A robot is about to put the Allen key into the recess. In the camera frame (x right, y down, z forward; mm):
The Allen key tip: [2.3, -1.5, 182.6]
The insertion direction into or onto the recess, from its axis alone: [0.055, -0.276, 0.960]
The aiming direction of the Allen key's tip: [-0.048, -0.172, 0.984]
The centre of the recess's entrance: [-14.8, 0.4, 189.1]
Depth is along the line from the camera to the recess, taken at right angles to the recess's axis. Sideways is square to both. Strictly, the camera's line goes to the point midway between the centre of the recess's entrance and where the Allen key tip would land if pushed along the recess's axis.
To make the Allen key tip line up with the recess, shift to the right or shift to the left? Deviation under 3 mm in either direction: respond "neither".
Left
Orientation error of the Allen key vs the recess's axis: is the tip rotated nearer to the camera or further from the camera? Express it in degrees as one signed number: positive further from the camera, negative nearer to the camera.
7.6
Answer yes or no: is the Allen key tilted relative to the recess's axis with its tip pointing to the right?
No
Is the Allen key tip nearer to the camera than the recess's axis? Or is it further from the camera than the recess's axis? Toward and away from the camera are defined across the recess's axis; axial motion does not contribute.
Nearer
